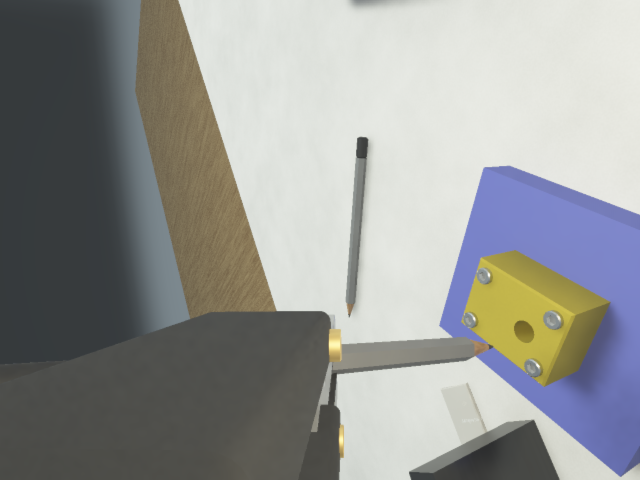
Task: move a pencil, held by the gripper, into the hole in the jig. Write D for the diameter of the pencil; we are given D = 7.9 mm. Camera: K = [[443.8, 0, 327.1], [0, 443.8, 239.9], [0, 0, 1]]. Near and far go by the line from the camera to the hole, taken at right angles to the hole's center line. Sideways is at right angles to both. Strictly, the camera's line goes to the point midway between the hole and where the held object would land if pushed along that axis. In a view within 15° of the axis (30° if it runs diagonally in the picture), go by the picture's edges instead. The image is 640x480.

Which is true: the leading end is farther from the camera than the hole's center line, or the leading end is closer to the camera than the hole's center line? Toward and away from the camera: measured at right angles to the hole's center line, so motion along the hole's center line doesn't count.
closer
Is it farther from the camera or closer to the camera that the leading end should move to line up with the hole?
farther
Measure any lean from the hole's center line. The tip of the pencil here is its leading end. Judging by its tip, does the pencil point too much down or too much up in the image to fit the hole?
down
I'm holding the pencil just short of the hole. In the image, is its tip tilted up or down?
Down
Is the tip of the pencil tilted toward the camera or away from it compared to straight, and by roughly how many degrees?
Away from the camera, 7.7°
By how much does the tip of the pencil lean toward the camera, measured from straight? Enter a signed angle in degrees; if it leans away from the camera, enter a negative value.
-7.7°
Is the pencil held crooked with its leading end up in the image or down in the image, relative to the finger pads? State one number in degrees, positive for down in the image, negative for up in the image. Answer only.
12.1
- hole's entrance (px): [523, 331]
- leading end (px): [492, 346]
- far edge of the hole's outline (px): [515, 334]
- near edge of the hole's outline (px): [532, 328]
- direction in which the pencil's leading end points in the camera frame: [0.84, 0.08, 0.54]
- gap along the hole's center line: 24.2 mm
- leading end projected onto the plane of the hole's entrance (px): [536, 330]
